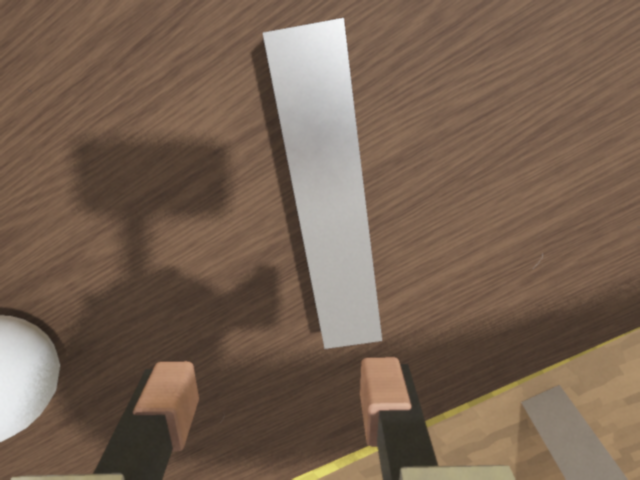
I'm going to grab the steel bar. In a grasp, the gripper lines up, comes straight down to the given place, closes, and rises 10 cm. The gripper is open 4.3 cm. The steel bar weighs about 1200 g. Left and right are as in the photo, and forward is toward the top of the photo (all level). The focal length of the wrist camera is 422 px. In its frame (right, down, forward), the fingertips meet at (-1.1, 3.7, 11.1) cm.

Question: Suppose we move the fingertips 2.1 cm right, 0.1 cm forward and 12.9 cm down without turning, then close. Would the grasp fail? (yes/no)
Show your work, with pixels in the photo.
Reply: Open fingertips: (294, 204) and (373, 203)
Their height above the table: 0.9 cm
Way in: clear.
The fingers overlap it by 2.0 cm from their tips.
Width at the pads: 3.5 cm
Once gripped, the pads press on it about 10° from head-on.
Weight: about 1200 g
Center of mass: (331, 202), 0.3 cm horizontally from the middle of where it's gripped
The pads can hold that.
Answer: no

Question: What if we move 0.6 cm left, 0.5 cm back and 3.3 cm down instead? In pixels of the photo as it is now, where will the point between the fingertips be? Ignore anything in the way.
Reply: (267, 321)

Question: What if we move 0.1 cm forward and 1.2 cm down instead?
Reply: (281, 346)

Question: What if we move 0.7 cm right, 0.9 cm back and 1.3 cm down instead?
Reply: (306, 370)

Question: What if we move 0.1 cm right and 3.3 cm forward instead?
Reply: (278, 269)

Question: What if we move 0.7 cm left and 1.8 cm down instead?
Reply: (260, 335)

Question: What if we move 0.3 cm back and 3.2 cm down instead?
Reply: (285, 316)

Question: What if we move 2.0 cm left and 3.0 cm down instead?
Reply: (222, 312)

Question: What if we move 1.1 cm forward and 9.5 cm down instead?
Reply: (291, 209)
